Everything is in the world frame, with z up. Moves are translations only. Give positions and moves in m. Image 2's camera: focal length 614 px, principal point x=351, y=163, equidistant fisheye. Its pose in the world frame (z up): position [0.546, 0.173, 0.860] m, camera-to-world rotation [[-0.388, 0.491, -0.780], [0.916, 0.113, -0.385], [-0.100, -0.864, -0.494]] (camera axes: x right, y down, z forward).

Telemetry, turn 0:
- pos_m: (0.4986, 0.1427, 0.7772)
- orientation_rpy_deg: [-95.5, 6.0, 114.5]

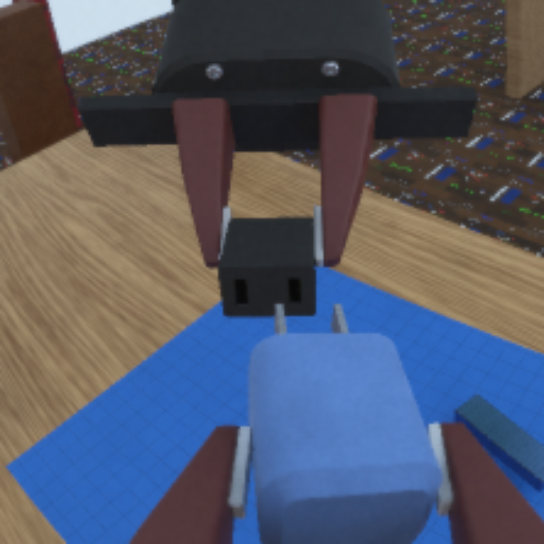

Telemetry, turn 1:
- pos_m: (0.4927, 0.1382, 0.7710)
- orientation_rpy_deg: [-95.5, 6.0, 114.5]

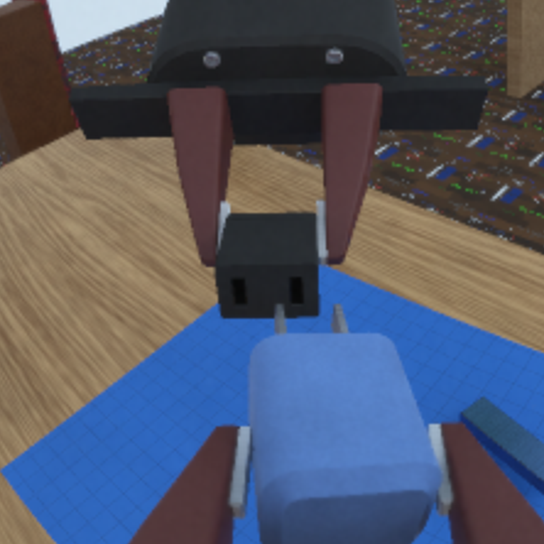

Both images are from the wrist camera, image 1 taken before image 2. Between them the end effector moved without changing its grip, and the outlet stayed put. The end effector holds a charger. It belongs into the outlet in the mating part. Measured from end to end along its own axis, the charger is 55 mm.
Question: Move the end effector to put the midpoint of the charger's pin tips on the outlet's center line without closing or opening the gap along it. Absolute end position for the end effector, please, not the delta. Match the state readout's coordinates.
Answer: (0.4960, 0.1308, 0.7757)
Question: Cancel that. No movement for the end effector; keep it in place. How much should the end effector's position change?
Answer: (0.0000, 0.0000, 0.0000)
